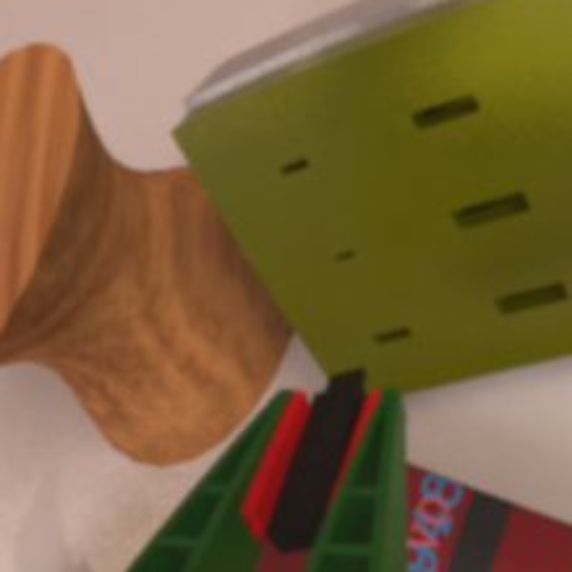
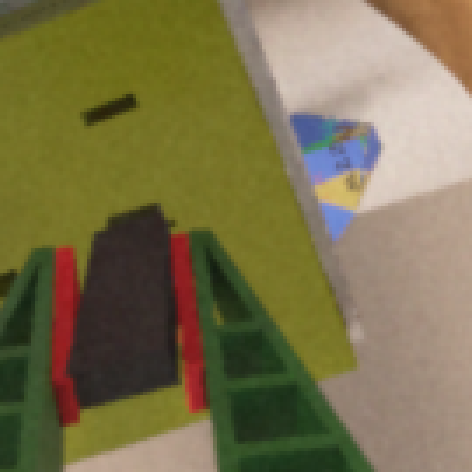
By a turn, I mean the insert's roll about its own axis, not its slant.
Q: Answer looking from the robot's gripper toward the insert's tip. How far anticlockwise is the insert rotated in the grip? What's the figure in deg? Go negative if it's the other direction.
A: 13
